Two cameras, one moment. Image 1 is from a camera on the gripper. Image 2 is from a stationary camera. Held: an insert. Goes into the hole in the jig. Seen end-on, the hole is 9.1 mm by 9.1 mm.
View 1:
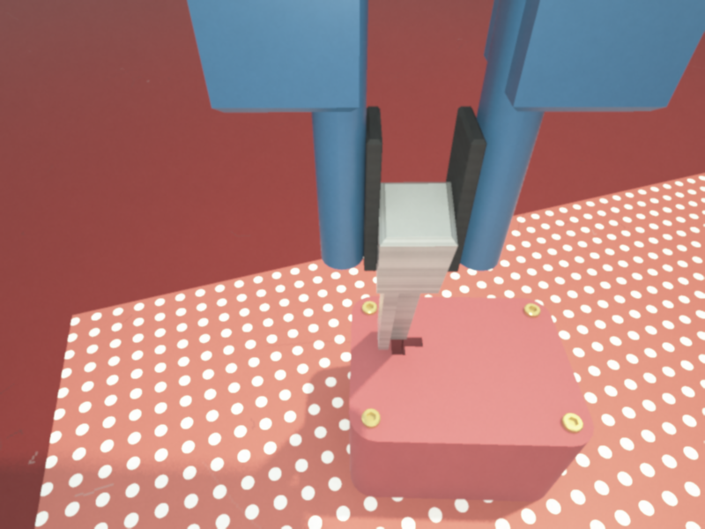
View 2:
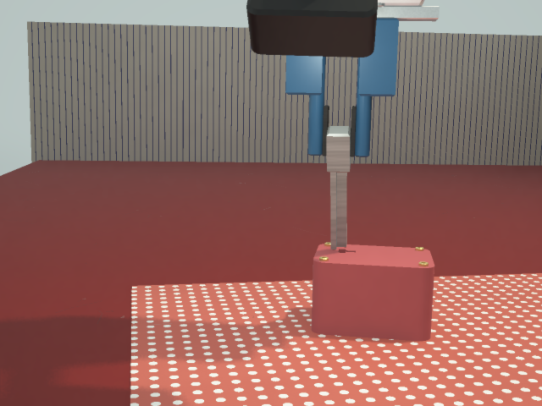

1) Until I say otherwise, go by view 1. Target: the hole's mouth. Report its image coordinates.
[406, 341]

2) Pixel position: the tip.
[391, 335]

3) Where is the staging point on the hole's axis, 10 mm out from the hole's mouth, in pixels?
[409, 319]

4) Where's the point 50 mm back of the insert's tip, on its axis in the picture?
[407, 259]

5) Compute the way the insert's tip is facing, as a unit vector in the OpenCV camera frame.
[0.04, 0.45, 0.89]

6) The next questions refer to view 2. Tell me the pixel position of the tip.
[338, 246]

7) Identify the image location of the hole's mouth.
[347, 251]

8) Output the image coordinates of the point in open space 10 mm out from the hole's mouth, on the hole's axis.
[347, 232]

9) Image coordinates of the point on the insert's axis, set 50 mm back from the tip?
[338, 161]

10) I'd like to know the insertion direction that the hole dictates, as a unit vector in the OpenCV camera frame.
[-0.02, 0.99, 0.15]

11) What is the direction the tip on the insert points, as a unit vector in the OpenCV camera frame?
[0.05, 0.87, 0.48]

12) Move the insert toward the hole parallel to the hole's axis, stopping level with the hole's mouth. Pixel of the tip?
[338, 250]

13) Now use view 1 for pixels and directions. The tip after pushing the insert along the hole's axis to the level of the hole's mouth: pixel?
[391, 341]

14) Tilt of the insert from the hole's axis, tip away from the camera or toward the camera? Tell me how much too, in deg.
away, 20°

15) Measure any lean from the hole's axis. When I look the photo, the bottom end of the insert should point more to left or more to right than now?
right
